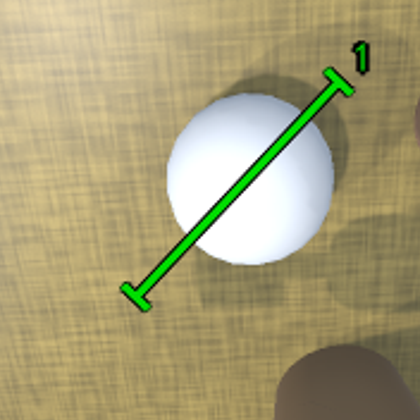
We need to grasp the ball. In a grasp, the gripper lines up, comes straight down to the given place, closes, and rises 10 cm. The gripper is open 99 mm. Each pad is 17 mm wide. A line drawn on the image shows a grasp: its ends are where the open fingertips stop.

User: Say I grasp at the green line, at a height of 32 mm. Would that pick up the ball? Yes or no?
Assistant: Yes
